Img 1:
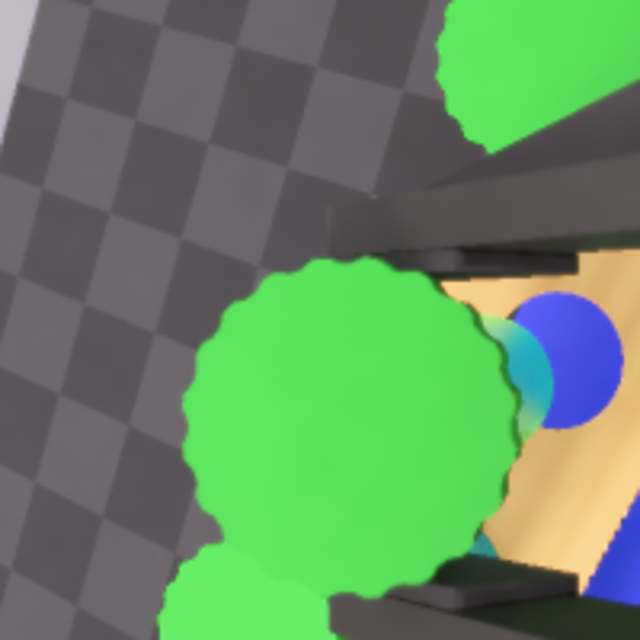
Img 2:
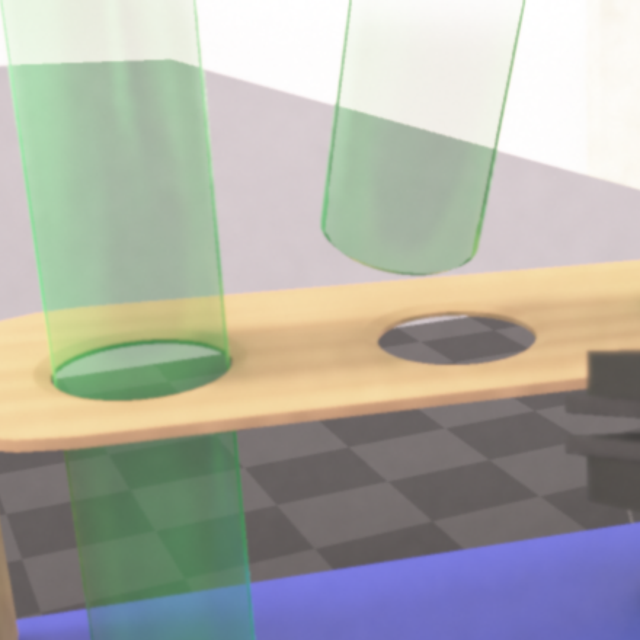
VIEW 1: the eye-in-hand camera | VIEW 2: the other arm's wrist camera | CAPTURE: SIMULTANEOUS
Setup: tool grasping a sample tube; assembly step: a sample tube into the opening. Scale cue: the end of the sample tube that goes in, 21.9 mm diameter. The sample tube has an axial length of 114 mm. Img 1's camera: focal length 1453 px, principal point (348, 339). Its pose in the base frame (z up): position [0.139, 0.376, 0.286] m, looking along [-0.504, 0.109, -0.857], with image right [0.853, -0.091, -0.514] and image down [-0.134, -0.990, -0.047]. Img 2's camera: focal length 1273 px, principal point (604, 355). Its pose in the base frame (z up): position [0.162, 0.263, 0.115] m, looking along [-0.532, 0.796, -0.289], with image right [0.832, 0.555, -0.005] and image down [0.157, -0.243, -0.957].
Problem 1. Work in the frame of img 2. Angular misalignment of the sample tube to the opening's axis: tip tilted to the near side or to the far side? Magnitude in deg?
far side, 13.0°

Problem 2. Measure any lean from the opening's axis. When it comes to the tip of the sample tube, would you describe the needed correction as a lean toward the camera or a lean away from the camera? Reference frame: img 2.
Toward

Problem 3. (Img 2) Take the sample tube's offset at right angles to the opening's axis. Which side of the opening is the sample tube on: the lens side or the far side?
the far side

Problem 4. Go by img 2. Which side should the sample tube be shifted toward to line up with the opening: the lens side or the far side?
the lens side

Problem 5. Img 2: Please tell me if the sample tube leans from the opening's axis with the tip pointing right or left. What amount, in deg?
left, 10.1°
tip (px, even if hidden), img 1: (483, 384)
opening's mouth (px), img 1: (554, 360)
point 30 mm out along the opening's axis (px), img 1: (485, 360)
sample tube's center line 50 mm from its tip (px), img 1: (443, 396)
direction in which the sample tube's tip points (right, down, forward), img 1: [0.19, 0.00, 0.98]
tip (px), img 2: (399, 238)
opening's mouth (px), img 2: (457, 331)
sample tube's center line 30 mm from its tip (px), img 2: (432, 32)
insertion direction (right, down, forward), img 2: [-0.02, 0.93, 0.35]
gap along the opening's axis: 12.9 mm
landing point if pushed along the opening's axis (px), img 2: (402, 325)
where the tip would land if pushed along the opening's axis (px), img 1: (512, 383)
